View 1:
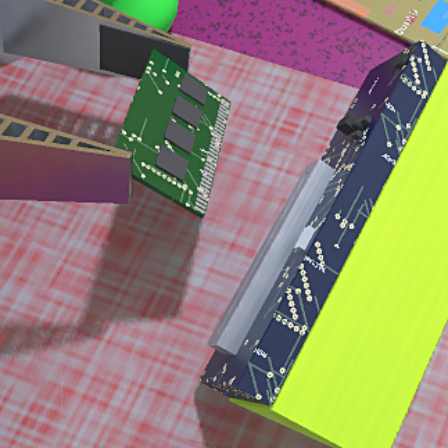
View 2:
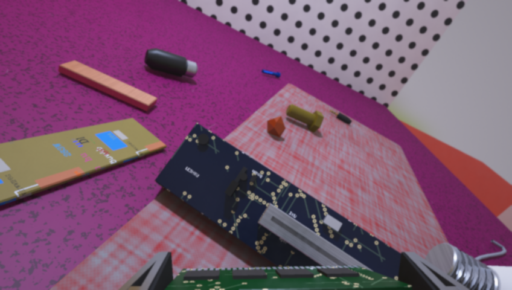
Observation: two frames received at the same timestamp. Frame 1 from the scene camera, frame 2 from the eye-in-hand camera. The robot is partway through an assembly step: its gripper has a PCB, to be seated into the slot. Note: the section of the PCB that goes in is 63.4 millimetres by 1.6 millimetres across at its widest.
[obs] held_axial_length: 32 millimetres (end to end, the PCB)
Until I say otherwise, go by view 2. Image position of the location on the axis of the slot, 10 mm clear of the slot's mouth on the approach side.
(338, 261)
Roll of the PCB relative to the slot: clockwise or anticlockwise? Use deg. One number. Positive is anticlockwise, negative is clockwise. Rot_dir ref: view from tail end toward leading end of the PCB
33
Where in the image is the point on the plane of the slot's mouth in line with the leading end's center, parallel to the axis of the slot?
(269, 257)
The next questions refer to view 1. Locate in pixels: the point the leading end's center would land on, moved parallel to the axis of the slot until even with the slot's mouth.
(279, 198)
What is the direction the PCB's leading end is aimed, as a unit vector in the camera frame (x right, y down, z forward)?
[0.72, 0.46, 0.53]
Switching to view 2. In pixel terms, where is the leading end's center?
(272, 269)
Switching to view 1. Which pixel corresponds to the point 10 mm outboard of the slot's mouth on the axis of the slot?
(239, 232)
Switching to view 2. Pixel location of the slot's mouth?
(331, 257)
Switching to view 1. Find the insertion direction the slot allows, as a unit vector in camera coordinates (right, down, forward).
[0.73, 0.52, 0.44]
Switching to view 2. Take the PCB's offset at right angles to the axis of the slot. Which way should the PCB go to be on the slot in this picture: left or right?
right
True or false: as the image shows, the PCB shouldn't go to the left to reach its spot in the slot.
True
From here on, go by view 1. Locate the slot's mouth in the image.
(264, 248)
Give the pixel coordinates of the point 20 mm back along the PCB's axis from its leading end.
(166, 122)
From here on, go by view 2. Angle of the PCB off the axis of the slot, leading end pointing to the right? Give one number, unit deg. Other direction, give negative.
-6
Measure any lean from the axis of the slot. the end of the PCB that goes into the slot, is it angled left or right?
left
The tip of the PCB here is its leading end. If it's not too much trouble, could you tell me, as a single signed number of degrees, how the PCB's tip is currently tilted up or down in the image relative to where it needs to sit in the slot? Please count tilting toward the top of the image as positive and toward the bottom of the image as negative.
-2°
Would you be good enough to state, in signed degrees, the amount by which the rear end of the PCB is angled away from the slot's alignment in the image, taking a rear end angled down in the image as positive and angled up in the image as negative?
-2°
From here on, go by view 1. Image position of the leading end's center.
(218, 155)
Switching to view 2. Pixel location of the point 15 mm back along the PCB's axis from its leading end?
(280, 278)
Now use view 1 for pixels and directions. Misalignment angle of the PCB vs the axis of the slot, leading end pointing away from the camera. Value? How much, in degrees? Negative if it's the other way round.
6
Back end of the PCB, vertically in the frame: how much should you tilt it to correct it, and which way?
2°, up
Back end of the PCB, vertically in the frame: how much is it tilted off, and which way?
2°, down
